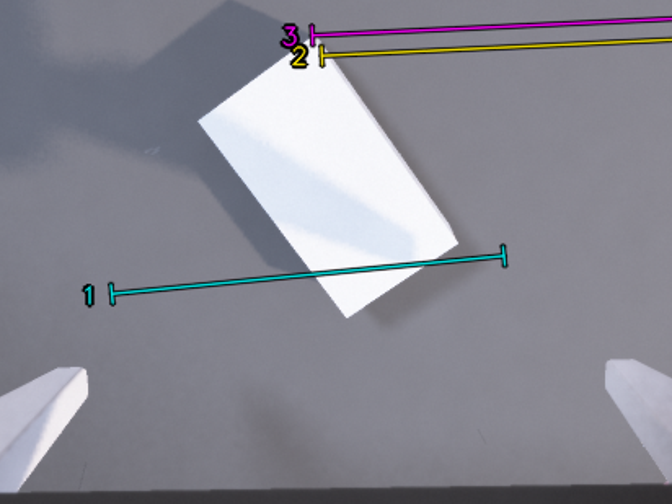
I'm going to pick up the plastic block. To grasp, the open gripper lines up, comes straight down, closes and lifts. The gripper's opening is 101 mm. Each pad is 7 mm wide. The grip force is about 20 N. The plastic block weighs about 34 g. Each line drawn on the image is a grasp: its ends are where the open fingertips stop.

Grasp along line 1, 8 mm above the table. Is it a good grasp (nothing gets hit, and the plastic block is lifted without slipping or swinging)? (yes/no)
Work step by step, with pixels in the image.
Open fingertips: (111, 293) and (503, 255)
Way in: clear.
The fingers overlap it by 11 mm from their tips.
They only catch its edge, so the first finger pushes it aside.
Answer: no
